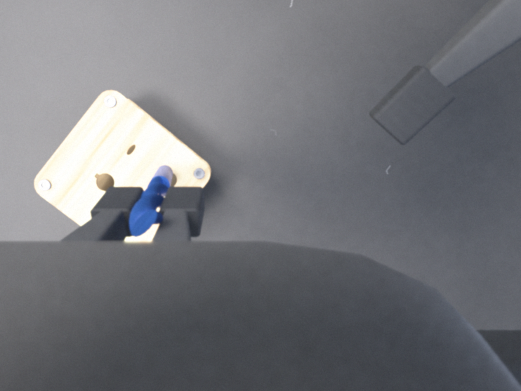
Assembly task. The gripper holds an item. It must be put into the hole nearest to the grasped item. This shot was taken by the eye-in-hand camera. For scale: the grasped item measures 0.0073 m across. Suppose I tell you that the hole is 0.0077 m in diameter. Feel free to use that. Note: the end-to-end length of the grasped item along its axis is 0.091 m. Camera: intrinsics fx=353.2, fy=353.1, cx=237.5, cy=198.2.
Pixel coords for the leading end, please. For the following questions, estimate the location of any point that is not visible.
(164, 172)
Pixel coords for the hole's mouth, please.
(168, 179)
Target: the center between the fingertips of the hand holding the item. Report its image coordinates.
(157, 198)
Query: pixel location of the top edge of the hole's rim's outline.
(168, 171)
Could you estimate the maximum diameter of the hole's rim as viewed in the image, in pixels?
17 px
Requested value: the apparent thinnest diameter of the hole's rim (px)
16 px
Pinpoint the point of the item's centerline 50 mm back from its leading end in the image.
(157, 190)
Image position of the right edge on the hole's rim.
(177, 179)
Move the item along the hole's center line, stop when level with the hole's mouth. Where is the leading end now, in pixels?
(165, 172)
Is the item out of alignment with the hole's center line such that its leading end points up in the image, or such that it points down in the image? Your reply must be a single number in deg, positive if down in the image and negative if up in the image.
-4
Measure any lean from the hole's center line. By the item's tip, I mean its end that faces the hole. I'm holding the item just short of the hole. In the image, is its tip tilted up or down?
Up
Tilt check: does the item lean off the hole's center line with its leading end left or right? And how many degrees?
Left, 5 deg
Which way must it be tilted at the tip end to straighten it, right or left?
right
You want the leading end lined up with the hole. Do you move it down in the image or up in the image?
Down
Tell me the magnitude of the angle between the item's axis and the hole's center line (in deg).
7 deg
